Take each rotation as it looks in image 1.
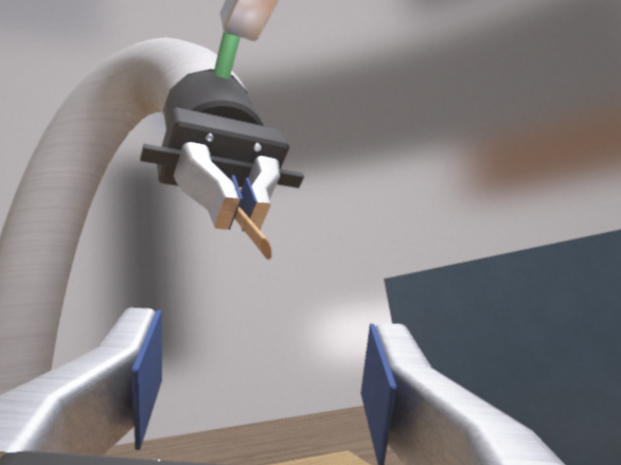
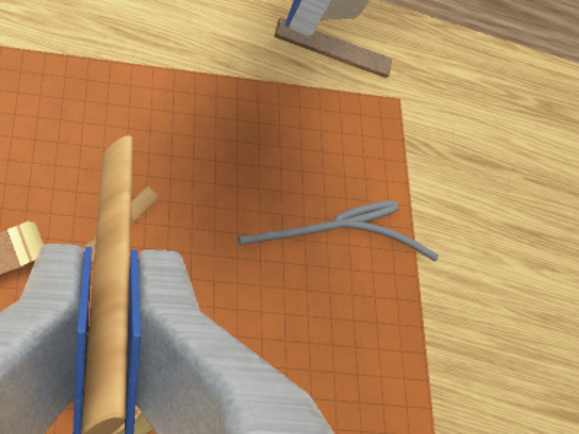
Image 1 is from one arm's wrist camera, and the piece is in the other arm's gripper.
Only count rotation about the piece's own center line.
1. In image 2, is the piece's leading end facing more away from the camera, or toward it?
Away
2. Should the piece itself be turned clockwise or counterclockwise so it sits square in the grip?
Clockwise
